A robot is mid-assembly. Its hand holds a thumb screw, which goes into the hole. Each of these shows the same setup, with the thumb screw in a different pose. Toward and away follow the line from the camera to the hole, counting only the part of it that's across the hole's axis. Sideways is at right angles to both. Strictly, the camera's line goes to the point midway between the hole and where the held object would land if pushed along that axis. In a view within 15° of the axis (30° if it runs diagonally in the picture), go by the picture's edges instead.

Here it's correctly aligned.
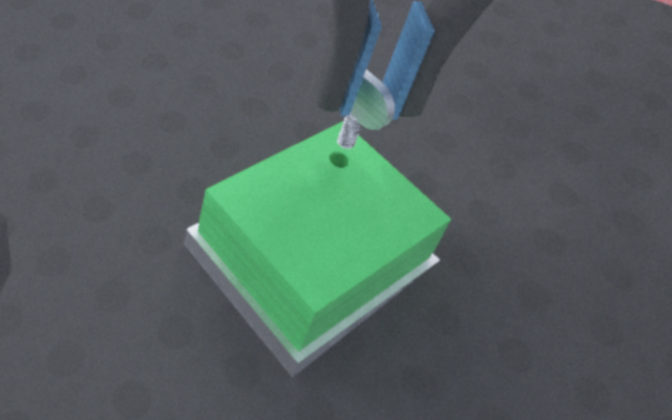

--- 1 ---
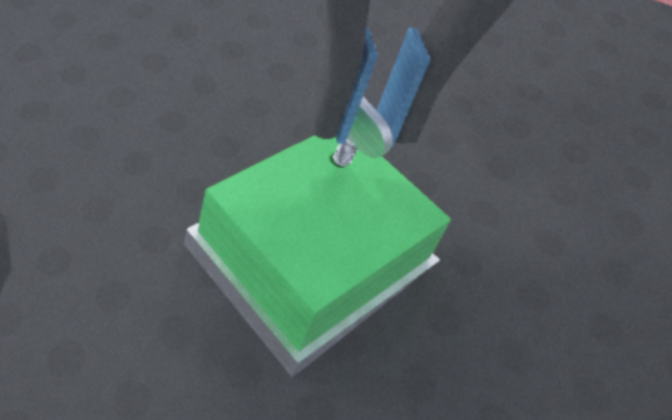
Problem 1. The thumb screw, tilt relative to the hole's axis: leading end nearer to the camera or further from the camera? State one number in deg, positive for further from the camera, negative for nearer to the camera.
11.1
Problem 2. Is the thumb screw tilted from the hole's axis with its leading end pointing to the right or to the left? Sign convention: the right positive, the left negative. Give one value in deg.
-4.4
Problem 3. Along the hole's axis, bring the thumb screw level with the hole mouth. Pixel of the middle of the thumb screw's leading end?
(338, 167)
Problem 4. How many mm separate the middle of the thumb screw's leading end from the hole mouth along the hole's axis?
3.7 mm

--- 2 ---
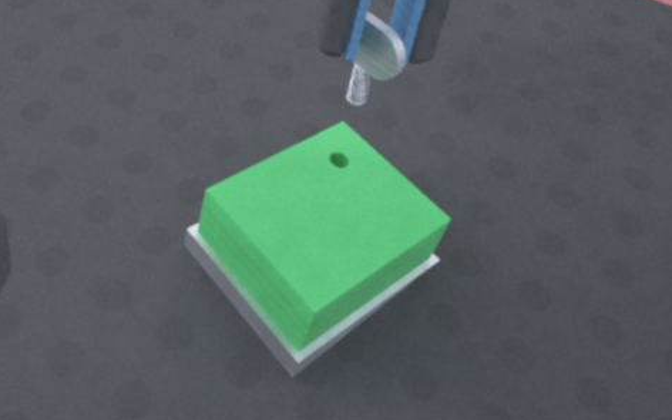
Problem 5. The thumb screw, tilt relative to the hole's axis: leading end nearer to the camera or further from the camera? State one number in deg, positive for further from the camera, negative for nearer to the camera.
1.4
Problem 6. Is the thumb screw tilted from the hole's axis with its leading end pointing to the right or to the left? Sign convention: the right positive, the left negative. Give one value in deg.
3.7
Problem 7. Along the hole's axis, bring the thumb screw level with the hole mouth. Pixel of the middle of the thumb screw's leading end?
(329, 171)
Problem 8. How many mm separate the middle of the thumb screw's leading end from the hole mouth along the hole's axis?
27.1 mm

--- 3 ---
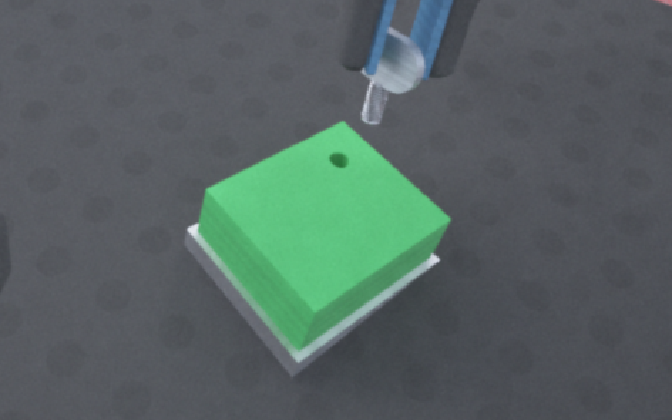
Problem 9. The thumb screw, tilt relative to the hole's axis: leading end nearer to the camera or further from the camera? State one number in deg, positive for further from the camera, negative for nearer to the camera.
-10.0
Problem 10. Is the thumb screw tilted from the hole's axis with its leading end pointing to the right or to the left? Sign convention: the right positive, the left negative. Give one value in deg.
4.3
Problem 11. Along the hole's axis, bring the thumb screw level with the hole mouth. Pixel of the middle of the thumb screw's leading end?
(344, 185)
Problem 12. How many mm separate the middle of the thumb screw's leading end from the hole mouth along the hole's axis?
24.9 mm

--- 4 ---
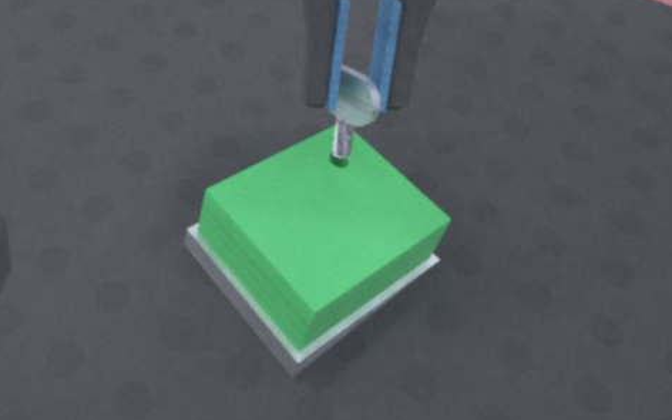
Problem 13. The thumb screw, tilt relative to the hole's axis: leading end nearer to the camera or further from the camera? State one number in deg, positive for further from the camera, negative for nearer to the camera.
-13.8
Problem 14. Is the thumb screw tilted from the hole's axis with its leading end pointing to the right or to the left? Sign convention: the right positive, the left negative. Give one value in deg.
11.0
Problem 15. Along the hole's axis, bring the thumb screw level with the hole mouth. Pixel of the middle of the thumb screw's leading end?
(335, 169)
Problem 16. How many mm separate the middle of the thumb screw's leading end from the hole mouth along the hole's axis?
6.4 mm
